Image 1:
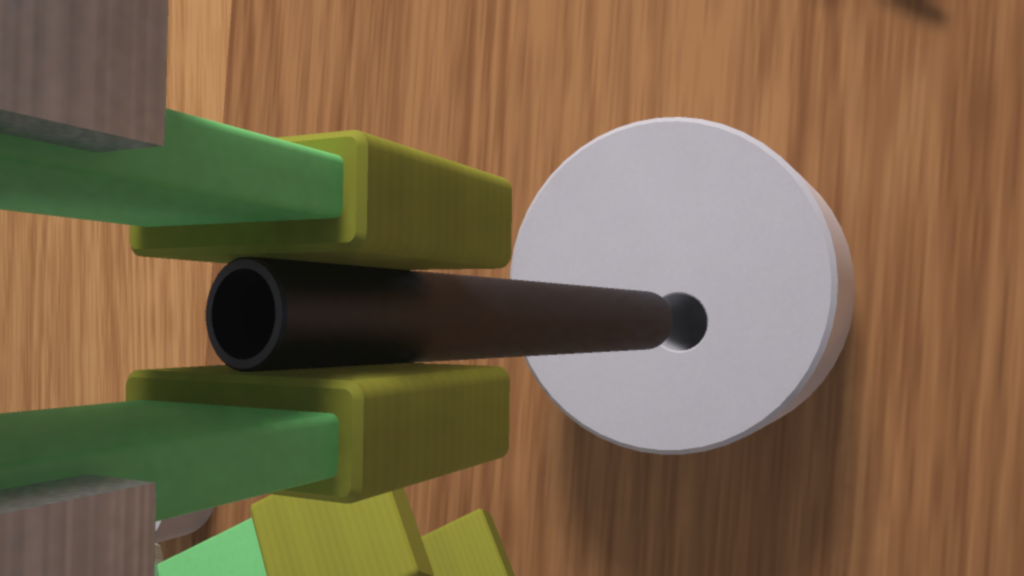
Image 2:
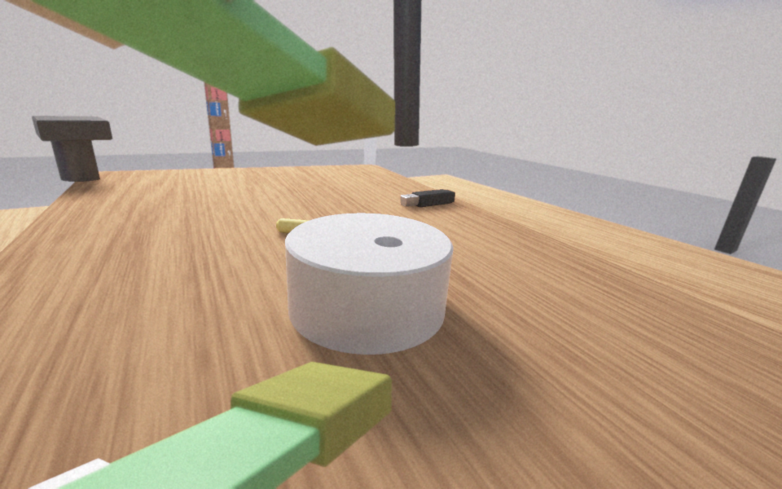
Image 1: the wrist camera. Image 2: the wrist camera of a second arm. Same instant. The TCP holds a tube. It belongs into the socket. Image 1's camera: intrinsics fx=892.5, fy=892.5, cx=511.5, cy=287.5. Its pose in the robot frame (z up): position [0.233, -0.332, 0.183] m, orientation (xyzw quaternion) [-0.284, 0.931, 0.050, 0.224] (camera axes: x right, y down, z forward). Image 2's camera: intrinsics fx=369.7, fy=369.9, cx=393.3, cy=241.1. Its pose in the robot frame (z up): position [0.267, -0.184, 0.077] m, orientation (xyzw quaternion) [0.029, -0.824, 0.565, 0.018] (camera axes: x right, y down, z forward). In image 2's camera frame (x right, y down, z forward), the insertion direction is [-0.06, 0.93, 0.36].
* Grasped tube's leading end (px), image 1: [645, 320]
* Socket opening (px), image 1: [678, 322]
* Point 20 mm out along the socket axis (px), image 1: [643, 322]
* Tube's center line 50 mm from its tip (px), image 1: [434, 316]
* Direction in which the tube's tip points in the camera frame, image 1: [0.52, 0.04, 0.86]
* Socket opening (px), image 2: [388, 241]
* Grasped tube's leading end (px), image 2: [406, 144]
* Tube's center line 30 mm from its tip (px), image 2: [407, 42]
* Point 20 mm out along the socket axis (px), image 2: [392, 186]
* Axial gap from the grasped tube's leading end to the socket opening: 0.0338 m
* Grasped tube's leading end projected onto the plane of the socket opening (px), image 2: [399, 239]
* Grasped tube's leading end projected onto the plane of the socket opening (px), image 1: [705, 320]
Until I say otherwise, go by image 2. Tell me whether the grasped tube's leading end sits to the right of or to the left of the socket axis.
Right
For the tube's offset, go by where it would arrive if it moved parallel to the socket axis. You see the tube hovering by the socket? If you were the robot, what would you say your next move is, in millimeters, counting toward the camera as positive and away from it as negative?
+2.9 mm
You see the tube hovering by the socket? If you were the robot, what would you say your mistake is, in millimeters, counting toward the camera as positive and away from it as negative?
-2.9 mm
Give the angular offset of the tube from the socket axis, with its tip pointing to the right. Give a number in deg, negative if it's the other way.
4
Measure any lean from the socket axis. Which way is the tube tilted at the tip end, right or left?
Right
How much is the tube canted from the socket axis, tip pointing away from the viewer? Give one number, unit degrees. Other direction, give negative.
2
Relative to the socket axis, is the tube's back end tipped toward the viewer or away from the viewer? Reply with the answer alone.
Toward
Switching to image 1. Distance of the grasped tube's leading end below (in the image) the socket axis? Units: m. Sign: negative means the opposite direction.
-0.0003
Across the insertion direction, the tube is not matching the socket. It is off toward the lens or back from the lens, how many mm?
Toward the lens, 4.8 mm.
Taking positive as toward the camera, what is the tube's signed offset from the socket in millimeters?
+4.8 mm
